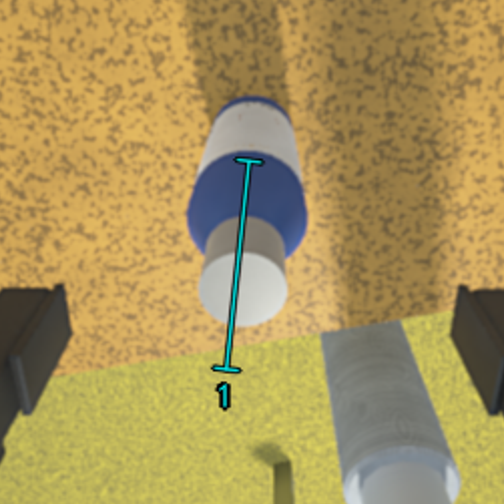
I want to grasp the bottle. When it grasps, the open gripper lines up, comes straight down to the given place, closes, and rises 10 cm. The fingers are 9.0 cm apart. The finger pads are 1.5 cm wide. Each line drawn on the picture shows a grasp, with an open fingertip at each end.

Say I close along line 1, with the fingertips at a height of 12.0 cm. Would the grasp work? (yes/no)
yes
